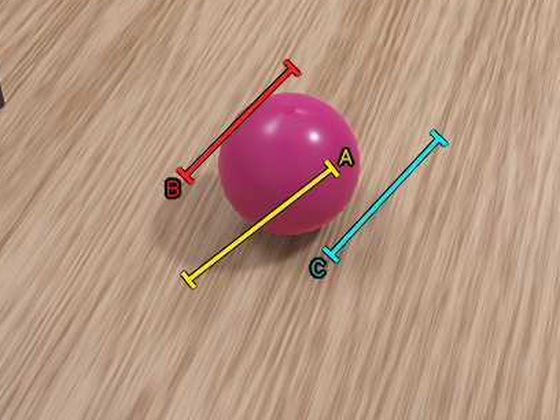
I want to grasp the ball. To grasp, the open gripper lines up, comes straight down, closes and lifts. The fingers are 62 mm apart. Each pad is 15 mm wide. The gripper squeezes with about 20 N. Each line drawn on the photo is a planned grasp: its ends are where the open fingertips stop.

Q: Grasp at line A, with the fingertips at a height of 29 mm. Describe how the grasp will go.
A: A finger hits the ball on the way in.
